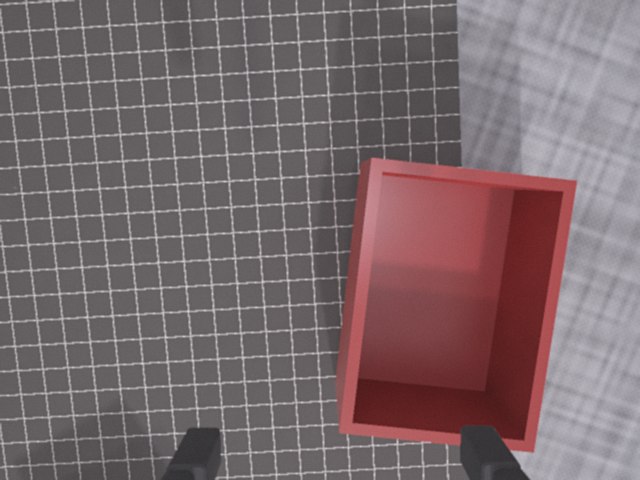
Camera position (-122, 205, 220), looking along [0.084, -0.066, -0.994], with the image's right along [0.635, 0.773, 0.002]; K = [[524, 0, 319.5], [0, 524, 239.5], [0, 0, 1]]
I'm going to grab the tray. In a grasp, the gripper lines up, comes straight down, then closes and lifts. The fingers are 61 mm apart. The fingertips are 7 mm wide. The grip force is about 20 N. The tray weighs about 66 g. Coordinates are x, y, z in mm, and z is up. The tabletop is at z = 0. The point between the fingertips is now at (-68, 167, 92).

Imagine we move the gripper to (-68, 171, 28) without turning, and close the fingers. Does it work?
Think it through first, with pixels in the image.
Open fingertips: (260, 354) and (423, 353)
Their height above the table: 28 mm
Way in: clear.
The fingers overlap it by 19 mm from their tips.
Width at the pads: 4 mm
Once gripped, the pads press on it head-on.
Weight: about 66 g
Center of mass: (436, 292), 40 mm horizontally from the middle of where it's gripped
The pads can hold that.
Answer: Yes

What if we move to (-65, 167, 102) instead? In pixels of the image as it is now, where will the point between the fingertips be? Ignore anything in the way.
(348, 472)

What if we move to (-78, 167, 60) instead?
(316, 370)

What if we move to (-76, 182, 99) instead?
(369, 395)
